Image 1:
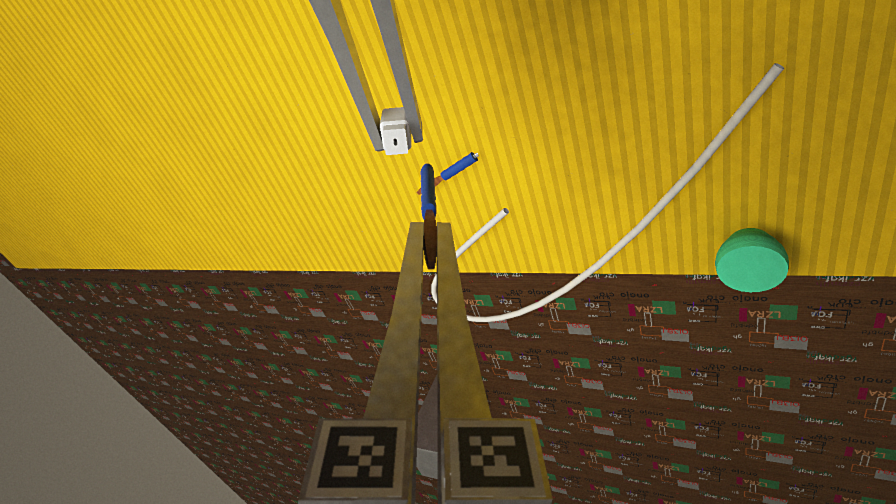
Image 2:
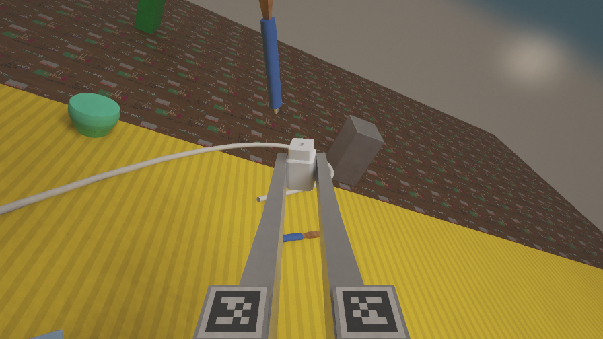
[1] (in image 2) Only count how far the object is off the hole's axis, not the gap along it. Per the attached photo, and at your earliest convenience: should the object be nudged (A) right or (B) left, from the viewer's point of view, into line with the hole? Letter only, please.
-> A

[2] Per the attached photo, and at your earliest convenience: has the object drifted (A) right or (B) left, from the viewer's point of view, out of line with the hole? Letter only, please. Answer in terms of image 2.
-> B

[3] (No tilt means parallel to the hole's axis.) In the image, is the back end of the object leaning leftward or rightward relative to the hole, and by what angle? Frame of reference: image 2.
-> Leftward, 2°

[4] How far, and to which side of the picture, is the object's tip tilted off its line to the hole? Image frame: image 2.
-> 2° to the right

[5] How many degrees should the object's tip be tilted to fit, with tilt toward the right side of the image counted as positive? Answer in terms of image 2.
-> -2°

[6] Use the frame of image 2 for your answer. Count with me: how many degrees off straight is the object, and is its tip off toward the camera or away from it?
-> 6 degrees, away from the camera.

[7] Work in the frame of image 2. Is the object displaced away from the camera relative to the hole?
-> Yes
